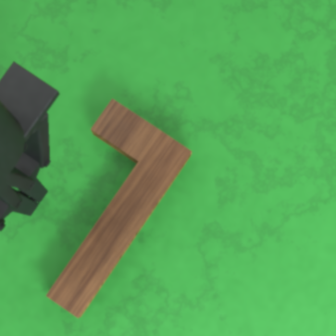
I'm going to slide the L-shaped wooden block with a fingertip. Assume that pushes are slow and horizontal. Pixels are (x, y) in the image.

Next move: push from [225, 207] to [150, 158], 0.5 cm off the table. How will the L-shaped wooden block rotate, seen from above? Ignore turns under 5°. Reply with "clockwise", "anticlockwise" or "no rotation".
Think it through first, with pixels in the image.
In the image, it goes mostly left.
The center of mass is at [121, 202].
The push's line passes above the center of mass.
Pushing left, above the center of mass, turns it counterclockwise.
Answer: anticlockwise
